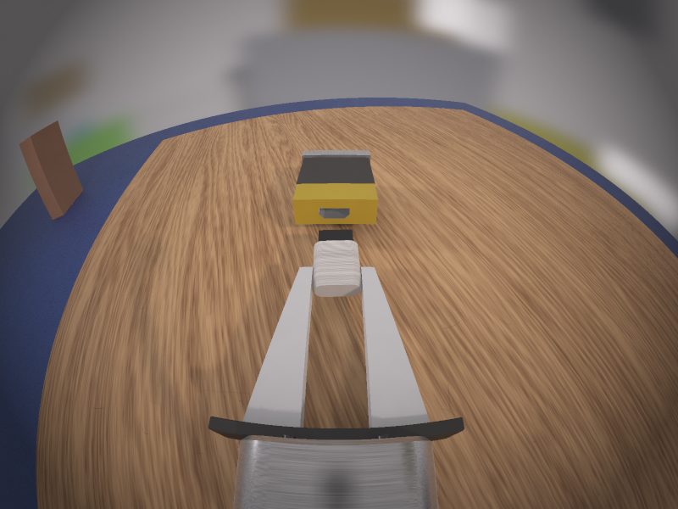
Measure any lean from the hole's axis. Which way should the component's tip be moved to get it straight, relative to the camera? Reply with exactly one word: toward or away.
away

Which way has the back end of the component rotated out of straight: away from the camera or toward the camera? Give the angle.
Away from the camera, 4°

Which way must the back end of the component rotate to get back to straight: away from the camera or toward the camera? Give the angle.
Toward the camera, 4°

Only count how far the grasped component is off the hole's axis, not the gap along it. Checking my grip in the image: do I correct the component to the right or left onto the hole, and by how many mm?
Left, 1.2 mm

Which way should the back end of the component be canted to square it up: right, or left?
It should be canted left.
